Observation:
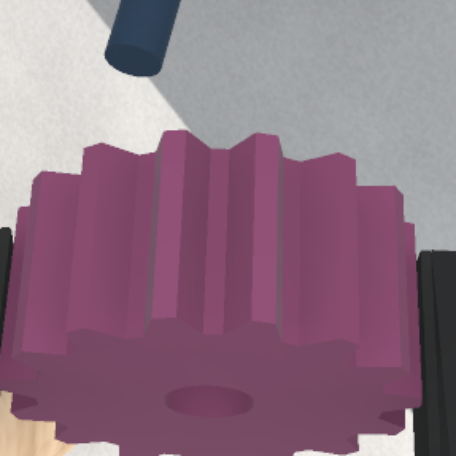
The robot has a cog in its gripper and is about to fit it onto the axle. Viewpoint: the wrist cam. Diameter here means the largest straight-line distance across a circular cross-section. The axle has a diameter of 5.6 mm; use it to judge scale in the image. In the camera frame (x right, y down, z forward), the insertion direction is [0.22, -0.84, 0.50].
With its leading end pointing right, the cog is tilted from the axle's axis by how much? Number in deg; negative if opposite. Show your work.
Leading end at [215, 229]
10 mm back along its center line: [211, 341]
If it were straight, that would be at [188, 340]
The difference has a component of 22.2 px right
At about 12.47 px/mm, that's 22.2 / 12.47 = 1.8 mm
Its rear end leans asin(1.8 / 10) = 10° that way, so its leading end points left
Final answer: -10
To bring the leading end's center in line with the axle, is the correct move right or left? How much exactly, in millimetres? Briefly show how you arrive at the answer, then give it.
Leading end at [215, 229], axle at [132, 61]
Gap along the axis ≈ 17.9 mm
Pushed straight on, it lands at [259, 52]
Its miss has a component of 119.8 px right
Scale that way ≈ 10.86 px/mm
Offset = 119.8 / 10.86 = 11.0 mm
Final answer: 11.0 mm left
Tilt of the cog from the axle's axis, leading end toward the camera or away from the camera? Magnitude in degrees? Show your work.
If it were straight, the cog would be seen about 66° from end-on
It's seen about 63° from end-on
Its rear end leans 66 - 63 = 3° toward the camera, so its leading end points away from the camera
Final answer: 3 degrees away
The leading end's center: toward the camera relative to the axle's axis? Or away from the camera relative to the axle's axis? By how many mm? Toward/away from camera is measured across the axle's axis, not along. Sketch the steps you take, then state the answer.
Leading end at [215, 229], axle at [132, 61]
Gap along the axis ≈ 17.9 mm
Pushed straight on, it lands at [259, 52]
Its miss has a component of 41.1 px toward the camera
Scale that way ≈ 5.54 px/mm
Offset = 41.1 / 5.54 = 7.4 mm
Final answer: 7.4 mm toward
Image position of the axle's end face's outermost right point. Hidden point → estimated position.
[161, 68]
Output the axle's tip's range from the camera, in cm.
13.6 cm
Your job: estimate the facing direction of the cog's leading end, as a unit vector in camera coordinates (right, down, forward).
[0.03, -0.84, 0.54]
